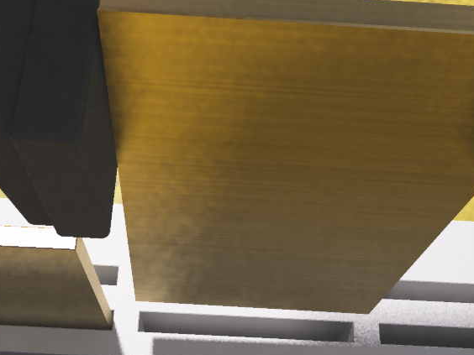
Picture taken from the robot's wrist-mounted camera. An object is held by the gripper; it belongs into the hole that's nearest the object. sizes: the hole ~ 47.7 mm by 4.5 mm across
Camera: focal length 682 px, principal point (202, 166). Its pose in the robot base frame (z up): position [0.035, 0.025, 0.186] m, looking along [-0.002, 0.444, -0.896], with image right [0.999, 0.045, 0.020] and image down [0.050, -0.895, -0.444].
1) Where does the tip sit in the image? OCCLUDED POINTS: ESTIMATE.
(252, 299)

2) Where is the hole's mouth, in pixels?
(246, 326)

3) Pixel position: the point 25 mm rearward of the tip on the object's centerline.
(268, 253)

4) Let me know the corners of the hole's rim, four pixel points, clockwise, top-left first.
(139, 311), (353, 322), (354, 342), (137, 331)

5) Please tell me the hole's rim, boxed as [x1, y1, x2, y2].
[137, 311, 354, 342]

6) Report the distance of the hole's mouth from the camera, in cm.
15.5 cm

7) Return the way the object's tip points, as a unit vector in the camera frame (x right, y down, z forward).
[-0.05, 0.48, 0.88]

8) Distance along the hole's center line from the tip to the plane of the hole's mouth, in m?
Hard to tell when looking along the axis: roughly 0.0120 to 0.0280 m. A look from the side would help.

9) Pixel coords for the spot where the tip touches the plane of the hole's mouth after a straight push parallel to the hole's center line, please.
(246, 319)

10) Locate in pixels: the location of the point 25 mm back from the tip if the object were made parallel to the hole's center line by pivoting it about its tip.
(265, 259)

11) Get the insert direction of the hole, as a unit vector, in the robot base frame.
[0.00, 0.00, -1.00]

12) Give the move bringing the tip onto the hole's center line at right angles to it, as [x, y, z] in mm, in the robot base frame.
[0.1, -1.7, 0.0]

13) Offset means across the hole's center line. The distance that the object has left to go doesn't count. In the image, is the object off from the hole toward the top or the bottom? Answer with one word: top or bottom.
top

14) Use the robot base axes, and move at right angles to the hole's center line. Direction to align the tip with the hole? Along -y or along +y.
-y

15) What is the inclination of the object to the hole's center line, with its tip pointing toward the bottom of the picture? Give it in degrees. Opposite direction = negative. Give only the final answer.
2

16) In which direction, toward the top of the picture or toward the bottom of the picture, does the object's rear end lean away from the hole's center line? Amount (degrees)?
2 deg up

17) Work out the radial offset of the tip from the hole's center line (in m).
0.0017
